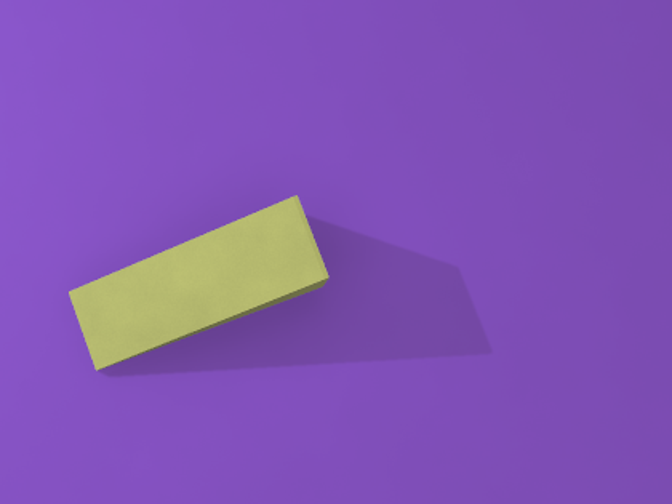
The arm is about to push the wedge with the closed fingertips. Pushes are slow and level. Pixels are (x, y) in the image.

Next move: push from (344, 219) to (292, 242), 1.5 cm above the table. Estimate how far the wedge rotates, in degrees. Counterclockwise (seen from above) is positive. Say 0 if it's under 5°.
0
